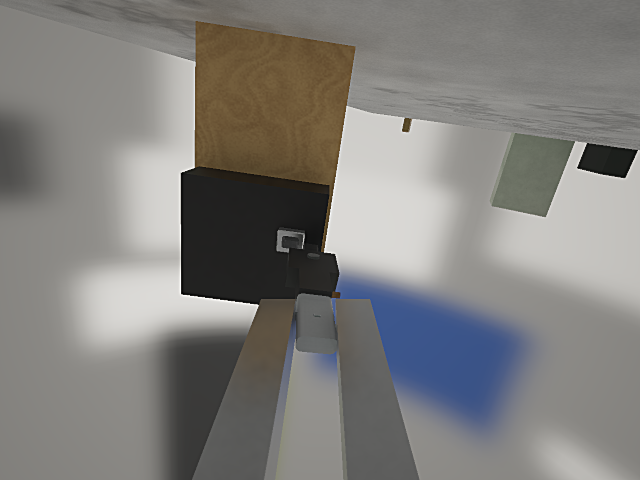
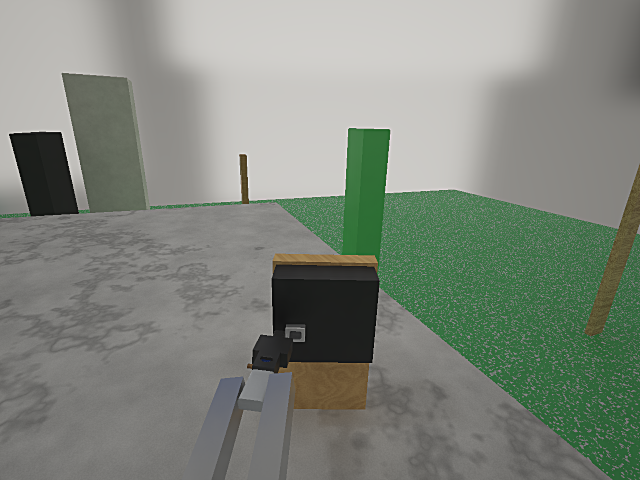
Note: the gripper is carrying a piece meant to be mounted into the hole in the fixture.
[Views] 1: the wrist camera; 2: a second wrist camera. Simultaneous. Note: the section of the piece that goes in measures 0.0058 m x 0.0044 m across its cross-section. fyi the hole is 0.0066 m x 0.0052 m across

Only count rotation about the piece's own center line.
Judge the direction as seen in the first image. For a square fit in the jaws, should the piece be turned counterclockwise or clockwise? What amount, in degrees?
11° counterclockwise
